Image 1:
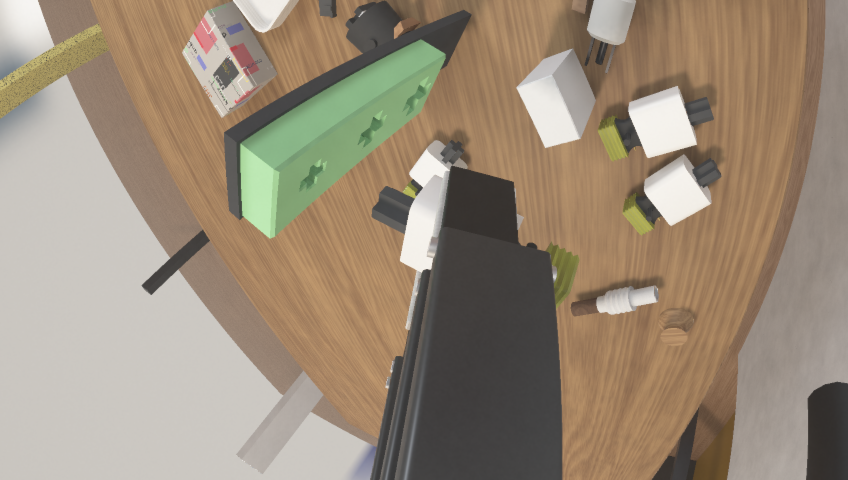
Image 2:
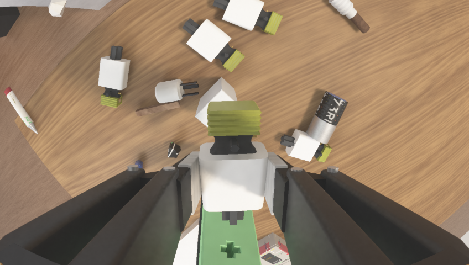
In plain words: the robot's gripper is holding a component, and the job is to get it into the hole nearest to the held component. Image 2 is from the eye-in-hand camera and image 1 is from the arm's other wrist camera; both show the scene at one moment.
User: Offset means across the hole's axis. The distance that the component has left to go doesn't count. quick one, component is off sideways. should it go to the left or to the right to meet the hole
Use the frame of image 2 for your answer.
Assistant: to the right
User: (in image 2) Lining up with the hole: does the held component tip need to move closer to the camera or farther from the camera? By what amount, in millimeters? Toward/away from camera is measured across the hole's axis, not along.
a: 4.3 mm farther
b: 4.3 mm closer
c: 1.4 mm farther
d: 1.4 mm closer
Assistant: b
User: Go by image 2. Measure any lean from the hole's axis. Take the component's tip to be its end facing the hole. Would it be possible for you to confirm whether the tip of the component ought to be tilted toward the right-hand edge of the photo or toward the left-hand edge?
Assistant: It ought to be tilted toward the left-hand edge.
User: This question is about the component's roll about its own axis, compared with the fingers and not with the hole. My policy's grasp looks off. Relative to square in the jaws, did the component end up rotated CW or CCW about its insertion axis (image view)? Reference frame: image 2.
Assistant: CCW
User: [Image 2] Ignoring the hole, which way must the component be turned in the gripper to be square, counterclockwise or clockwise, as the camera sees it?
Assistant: It must be turned clockwise in the gripper.
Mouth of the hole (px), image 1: (313, 176)
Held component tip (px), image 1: (381, 201)
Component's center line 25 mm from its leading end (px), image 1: (440, 231)
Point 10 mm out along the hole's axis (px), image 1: (332, 190)
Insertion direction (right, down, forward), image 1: [-0.81, -0.59, 0.05]
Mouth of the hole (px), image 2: (230, 249)
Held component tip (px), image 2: (232, 217)
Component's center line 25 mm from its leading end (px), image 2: (232, 187)
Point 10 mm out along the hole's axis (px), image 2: (233, 241)
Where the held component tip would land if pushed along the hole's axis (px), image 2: (224, 242)
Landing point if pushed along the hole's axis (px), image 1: (324, 160)
